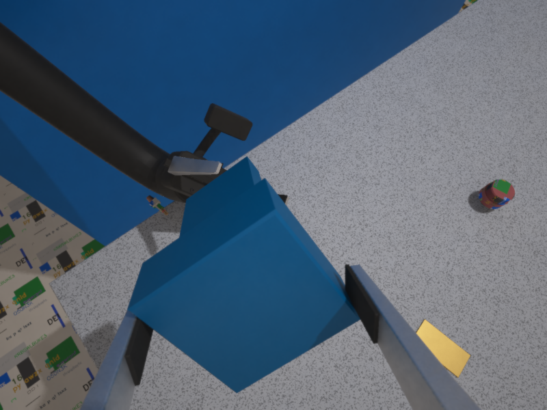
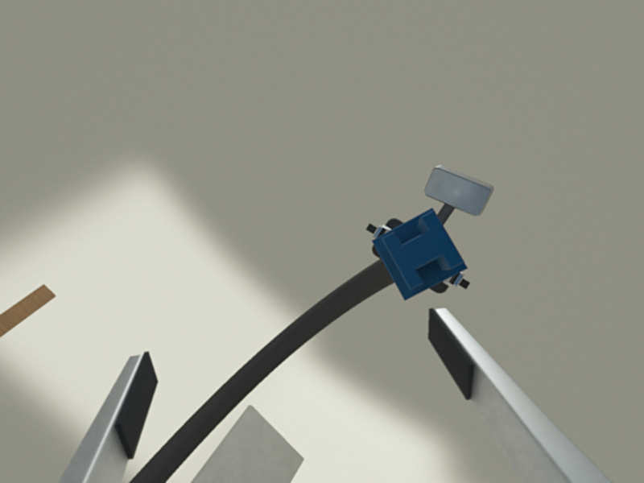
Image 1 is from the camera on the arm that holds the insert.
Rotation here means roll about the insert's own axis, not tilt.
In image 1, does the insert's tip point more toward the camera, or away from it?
Away
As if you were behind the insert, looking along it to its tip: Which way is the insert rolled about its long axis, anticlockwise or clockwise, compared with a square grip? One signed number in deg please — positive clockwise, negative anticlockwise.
-30
